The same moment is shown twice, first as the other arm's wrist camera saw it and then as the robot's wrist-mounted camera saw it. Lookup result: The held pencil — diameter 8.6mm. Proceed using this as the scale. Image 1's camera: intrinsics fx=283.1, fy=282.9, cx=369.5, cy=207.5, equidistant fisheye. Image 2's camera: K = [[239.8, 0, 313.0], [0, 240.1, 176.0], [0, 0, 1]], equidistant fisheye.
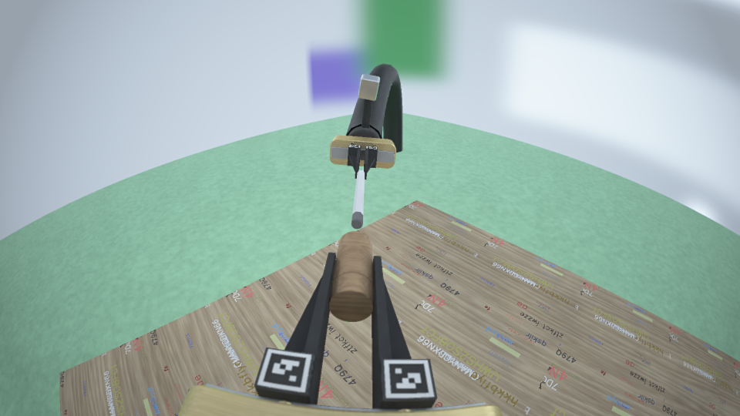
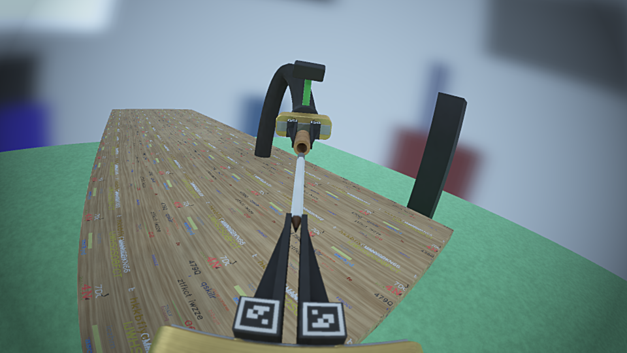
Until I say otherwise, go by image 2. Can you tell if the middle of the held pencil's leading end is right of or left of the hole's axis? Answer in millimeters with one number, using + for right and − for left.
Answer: 0.0
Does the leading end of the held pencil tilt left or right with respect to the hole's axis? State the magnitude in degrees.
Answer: 0°
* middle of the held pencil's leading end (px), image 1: [357, 224]
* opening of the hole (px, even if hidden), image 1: [355, 245]
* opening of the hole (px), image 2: [301, 148]
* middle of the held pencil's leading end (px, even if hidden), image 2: [301, 155]
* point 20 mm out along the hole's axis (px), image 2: [301, 153]
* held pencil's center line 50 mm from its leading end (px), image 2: [299, 172]
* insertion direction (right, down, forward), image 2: [-0.02, -0.41, 0.91]
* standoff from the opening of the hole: 29.6 mm
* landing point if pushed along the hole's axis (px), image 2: [301, 148]
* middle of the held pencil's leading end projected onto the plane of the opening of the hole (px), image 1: [355, 245]
